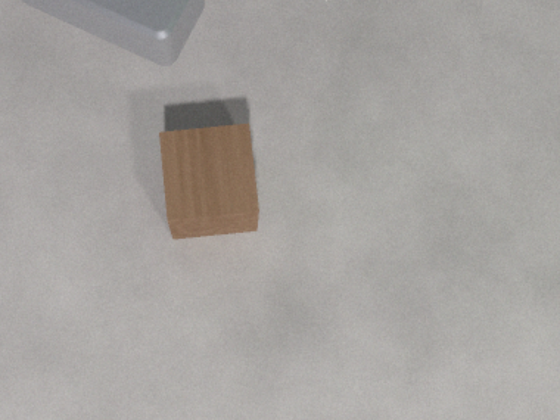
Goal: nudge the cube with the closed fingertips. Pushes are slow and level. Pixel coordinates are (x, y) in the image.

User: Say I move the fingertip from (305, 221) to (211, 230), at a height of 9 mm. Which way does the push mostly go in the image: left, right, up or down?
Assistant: left

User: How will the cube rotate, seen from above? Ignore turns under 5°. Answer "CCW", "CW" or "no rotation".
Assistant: CW
